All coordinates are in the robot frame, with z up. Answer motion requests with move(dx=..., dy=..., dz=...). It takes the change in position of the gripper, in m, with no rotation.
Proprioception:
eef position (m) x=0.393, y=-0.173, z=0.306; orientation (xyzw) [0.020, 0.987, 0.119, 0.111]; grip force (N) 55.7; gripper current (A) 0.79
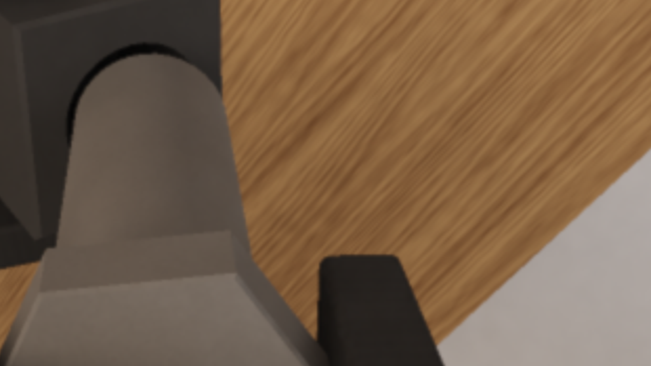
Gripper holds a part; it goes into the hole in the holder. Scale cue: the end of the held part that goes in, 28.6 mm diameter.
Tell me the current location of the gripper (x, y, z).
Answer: x=0.393, y=-0.173, z=0.306
